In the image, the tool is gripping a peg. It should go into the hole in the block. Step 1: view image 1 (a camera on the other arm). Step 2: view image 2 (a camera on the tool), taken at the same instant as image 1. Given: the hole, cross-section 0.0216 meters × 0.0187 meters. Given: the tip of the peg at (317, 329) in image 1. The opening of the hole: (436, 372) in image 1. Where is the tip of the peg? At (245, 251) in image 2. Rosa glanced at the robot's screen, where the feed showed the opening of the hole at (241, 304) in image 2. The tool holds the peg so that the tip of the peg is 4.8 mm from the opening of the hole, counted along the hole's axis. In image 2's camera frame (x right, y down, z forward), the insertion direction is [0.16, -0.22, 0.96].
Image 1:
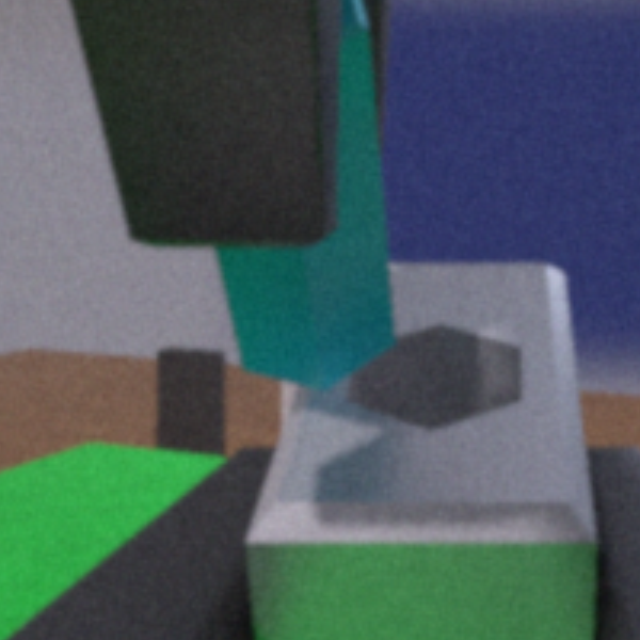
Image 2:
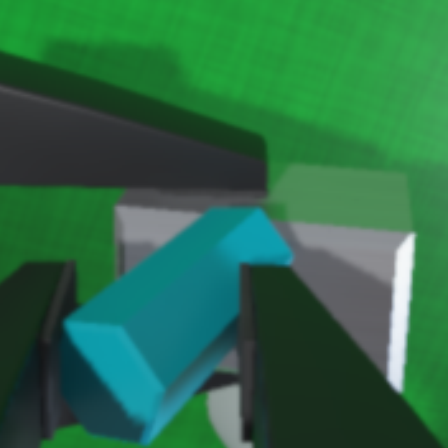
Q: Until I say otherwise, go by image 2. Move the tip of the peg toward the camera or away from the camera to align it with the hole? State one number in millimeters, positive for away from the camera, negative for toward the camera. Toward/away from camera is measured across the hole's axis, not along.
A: 13.0
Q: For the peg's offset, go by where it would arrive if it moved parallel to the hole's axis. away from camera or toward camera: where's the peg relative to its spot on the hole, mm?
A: toward camera, 13.0 mm
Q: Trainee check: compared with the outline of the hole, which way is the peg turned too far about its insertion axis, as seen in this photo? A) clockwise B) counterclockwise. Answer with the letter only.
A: B
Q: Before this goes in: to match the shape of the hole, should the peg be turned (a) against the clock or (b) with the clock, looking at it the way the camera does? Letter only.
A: b
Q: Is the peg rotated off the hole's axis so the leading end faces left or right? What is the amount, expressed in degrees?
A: 18° right
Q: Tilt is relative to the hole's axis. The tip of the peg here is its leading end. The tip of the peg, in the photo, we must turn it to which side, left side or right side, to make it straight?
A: left
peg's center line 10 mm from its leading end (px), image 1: (306, 264)
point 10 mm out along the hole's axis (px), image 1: (434, 291)
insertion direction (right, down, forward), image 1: [0.00, 0.93, 0.36]
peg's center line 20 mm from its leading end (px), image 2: (185, 307)
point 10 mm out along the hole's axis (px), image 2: (232, 336)
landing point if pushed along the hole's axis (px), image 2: (249, 238)
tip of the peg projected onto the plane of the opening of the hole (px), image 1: (319, 367)
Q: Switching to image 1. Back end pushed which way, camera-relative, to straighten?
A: Away from the camera.
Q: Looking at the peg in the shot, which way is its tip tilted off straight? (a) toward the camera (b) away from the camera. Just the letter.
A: b
